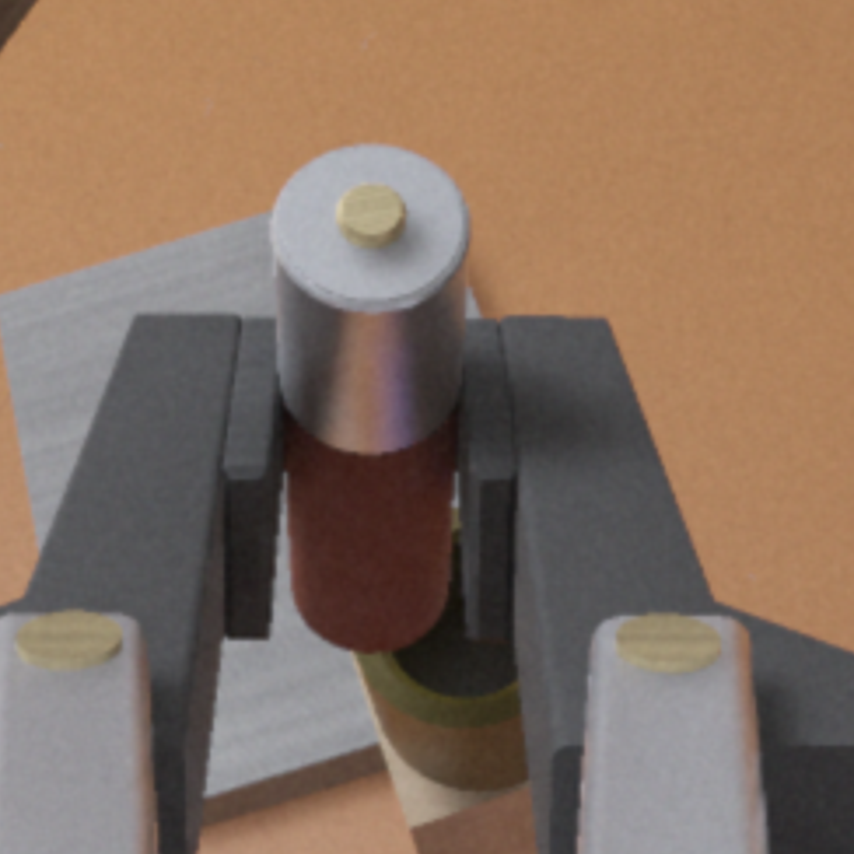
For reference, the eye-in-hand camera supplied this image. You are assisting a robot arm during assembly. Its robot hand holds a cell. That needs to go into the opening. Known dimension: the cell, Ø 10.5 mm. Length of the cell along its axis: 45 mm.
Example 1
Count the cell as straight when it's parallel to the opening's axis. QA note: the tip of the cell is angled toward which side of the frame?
Left
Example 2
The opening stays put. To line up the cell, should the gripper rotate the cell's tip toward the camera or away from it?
Rotate the tip 4° away from the camera.
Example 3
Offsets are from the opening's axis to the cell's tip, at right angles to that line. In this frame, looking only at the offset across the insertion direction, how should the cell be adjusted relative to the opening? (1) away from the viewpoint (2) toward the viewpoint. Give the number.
2
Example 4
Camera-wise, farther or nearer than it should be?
Farther
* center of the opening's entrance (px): (465, 615)
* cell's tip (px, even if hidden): (369, 583)
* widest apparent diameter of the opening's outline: 166 px
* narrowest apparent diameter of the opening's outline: 156 px
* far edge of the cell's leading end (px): (351, 517)
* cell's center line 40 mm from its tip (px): (371, 263)
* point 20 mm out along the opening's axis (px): (441, 509)
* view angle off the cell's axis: 25°
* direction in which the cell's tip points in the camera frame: [-0.01, 0.50, 0.86]
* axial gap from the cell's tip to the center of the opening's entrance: 6.9 mm
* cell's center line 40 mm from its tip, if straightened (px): (289, 328)
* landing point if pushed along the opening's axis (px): (380, 617)
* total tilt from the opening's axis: 8°
